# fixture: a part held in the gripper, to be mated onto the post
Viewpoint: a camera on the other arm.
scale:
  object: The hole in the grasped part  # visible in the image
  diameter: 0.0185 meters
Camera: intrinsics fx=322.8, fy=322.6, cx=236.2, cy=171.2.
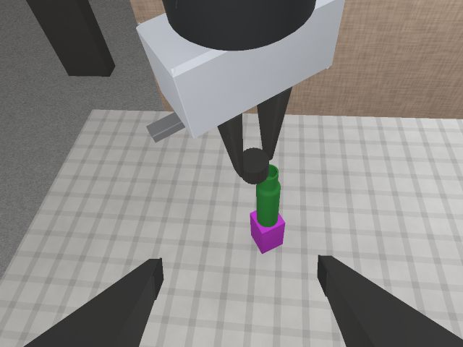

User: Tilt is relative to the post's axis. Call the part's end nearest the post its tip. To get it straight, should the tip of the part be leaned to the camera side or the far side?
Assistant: Lean it 6° to the camera side.

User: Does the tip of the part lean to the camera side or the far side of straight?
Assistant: It leans to the far side, by 6°.

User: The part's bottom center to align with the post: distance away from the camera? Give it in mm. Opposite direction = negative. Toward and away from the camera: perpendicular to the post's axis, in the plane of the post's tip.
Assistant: 2.7

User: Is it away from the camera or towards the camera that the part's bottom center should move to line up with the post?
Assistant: away

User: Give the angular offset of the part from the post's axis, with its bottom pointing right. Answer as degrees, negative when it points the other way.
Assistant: 1
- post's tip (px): (268, 171)
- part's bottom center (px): (254, 171)
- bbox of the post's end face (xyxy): [259, 164, 278, 179]
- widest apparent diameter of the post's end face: 20 px
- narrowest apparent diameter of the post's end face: 16 px
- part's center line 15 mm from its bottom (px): (253, 162)
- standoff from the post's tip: 3.0 mm
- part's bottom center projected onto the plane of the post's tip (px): (254, 174)
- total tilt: 6°
